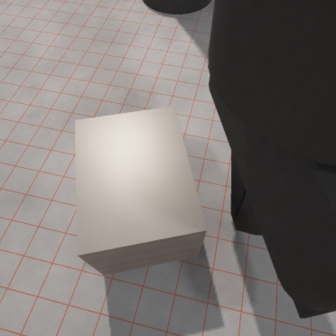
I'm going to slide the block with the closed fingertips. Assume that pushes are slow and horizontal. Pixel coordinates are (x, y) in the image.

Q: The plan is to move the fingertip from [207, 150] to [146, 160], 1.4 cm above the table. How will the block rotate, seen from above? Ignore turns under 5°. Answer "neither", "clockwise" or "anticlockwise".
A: anticlockwise
